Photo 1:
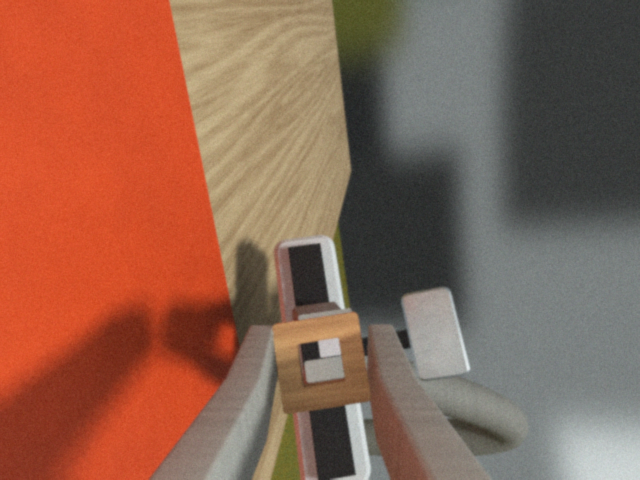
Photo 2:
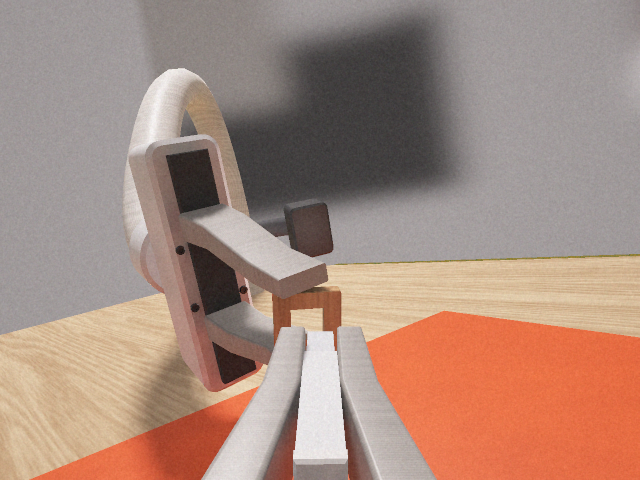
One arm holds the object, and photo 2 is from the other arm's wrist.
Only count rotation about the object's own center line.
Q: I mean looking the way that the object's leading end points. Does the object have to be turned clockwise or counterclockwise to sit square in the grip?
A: Clockwise
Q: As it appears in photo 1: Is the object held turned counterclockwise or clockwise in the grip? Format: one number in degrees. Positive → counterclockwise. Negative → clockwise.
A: 8
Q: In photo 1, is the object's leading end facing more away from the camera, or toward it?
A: Away
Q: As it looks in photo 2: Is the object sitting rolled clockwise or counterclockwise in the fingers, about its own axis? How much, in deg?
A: Clockwise, 8 deg
